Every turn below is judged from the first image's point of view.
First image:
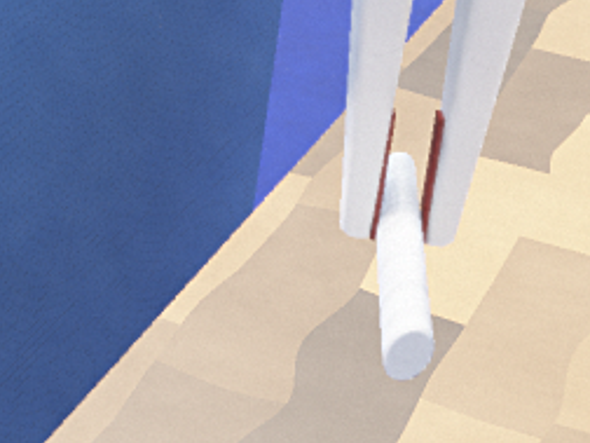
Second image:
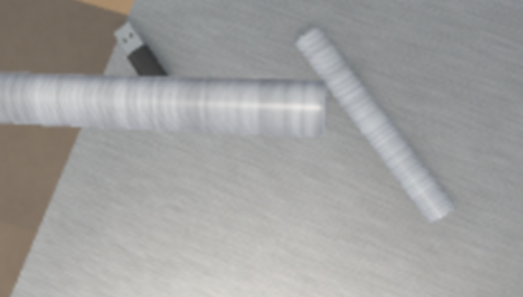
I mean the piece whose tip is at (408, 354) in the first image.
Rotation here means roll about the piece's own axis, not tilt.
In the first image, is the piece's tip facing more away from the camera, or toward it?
toward
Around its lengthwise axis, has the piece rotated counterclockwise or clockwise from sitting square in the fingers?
clockwise
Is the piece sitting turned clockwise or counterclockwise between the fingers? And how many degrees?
clockwise, 21°
